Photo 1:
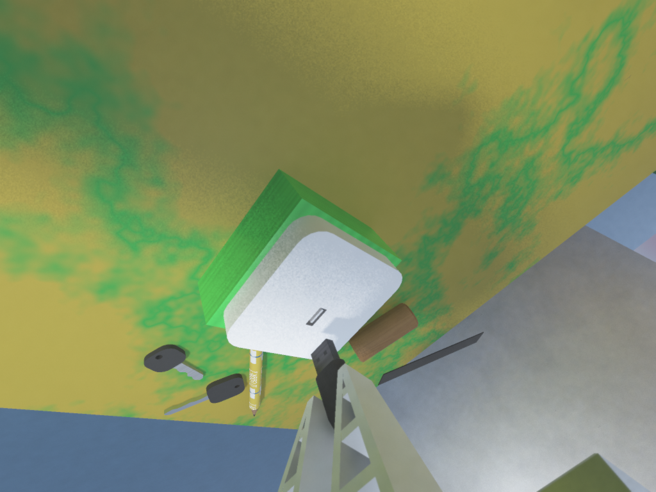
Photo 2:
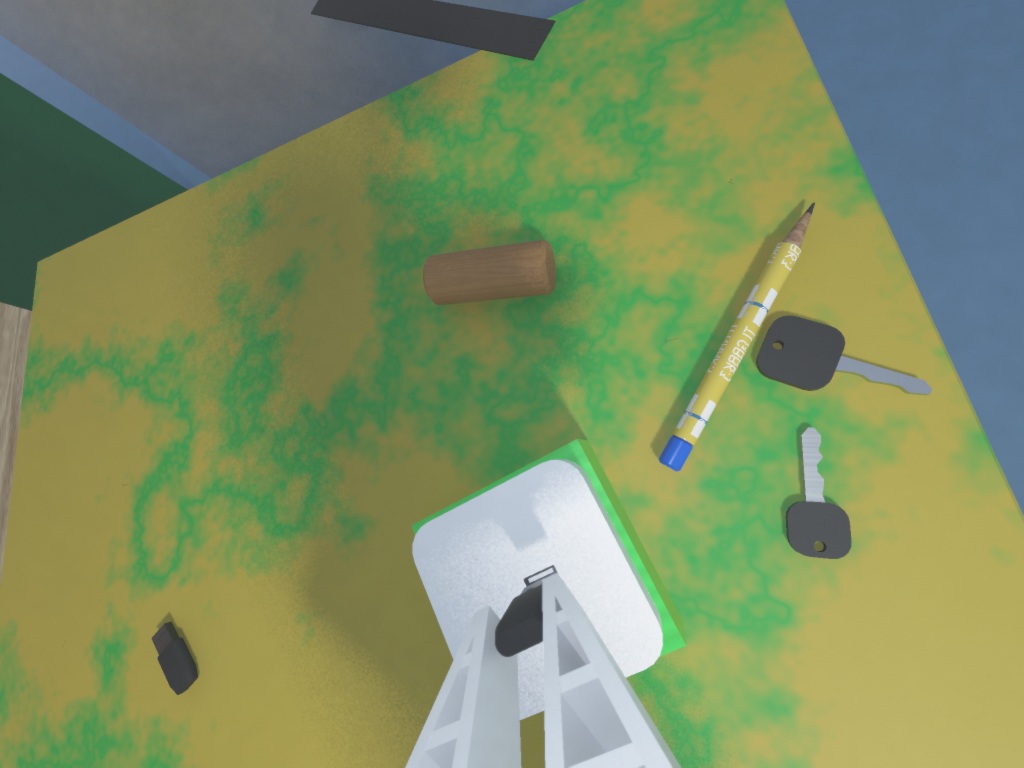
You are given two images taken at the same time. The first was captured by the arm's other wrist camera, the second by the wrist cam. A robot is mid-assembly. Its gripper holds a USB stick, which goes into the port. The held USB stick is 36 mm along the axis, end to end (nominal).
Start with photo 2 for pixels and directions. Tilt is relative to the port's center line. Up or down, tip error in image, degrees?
Up 3°

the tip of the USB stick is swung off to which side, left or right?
left

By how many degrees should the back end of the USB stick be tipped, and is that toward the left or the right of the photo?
3°, toward the left.

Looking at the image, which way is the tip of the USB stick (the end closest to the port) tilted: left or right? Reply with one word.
left

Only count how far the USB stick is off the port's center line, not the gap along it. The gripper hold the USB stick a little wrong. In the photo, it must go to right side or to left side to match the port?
Left side

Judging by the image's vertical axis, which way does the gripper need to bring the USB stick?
Down

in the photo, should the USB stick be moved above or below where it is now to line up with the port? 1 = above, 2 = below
2

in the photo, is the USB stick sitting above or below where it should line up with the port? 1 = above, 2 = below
1
